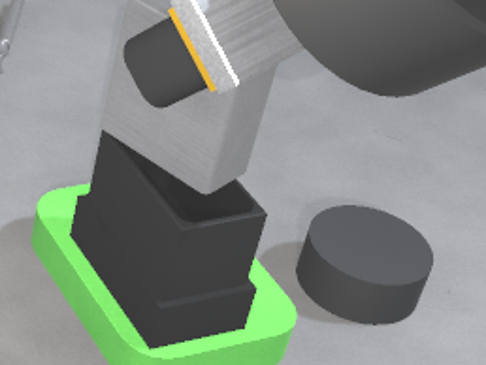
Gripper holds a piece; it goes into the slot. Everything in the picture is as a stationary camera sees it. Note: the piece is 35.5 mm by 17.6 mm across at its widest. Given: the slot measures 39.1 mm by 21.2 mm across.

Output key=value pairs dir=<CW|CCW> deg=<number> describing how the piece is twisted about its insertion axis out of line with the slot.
dir=CCW deg=21.1

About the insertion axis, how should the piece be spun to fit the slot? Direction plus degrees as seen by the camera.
CW 21.1°

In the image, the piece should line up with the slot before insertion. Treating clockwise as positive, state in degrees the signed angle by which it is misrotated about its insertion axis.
-21.1°

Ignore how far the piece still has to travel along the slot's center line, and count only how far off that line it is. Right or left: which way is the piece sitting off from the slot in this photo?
left

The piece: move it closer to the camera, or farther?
Closer

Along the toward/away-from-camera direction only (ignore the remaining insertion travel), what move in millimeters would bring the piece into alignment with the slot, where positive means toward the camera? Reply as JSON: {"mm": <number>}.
{"mm": 5.0}

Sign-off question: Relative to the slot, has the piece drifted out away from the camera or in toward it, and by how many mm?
Out away from the camera, 5.0 mm
